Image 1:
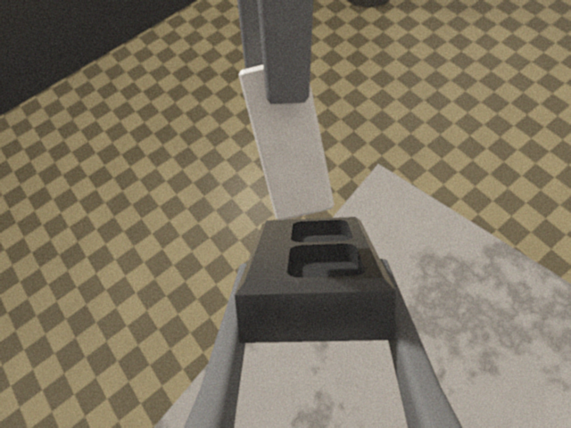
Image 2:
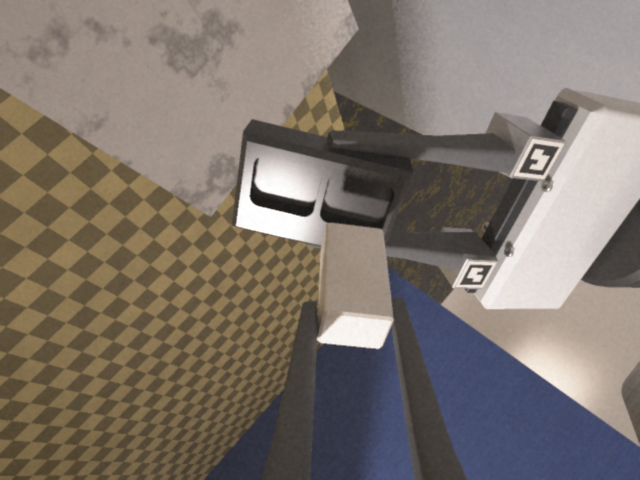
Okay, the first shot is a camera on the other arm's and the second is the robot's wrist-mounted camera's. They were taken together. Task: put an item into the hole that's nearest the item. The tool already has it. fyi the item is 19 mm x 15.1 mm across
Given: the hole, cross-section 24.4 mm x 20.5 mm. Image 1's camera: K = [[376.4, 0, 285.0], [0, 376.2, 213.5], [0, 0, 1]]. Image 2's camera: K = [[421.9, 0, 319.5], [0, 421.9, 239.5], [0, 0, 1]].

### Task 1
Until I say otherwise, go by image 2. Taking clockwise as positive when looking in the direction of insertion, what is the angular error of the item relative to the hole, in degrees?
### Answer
-4°
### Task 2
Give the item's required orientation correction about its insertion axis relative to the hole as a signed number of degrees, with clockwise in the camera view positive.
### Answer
4°
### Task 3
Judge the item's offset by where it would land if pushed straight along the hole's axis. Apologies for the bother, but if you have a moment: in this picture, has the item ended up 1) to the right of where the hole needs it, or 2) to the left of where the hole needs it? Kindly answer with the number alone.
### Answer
2
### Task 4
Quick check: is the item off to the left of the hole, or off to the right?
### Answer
It's off to the left.
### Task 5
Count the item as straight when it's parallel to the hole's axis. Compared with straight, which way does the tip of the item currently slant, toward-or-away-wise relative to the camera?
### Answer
Toward the camera
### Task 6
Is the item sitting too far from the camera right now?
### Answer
Yes
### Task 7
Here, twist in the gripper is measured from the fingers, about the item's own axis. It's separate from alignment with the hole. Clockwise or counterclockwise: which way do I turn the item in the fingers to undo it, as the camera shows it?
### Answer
counterclockwise
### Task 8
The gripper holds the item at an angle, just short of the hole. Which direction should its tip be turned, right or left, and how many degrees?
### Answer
Right, 3 degrees
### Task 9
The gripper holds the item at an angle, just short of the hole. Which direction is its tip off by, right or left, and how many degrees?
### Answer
Left, 3 degrees
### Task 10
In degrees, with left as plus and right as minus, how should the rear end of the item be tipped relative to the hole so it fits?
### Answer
+3°
